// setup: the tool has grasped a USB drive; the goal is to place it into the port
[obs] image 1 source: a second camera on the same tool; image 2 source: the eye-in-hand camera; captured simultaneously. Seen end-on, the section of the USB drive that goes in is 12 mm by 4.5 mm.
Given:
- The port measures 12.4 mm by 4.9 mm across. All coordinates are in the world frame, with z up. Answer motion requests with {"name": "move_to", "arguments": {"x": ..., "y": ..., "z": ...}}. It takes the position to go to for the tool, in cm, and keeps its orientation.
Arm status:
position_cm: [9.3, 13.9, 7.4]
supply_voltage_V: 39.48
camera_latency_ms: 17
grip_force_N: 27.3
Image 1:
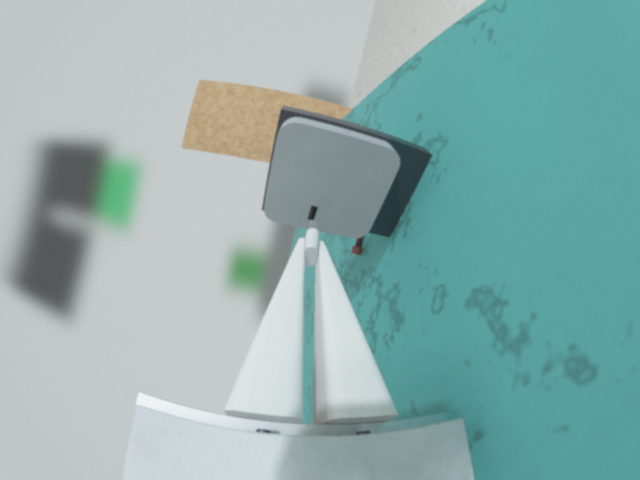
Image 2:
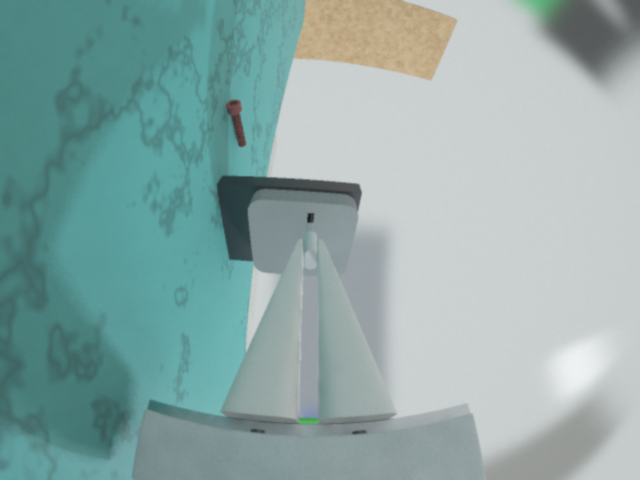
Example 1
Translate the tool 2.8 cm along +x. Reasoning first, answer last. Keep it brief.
Now at [9.3, 13.9, 7.4]
Move by [2.8, 0.0, 0.0]
x: 9.3 + 2.8 = 12.1
y: 13.9 + 0.0 = 13.9
z: 7.4 + 0.0 = 7.4
=> {"name": "move_to", "arguments": {"x": 12.1, "y": 13.9, "z": 7.4}}
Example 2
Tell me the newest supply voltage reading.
39.48 V
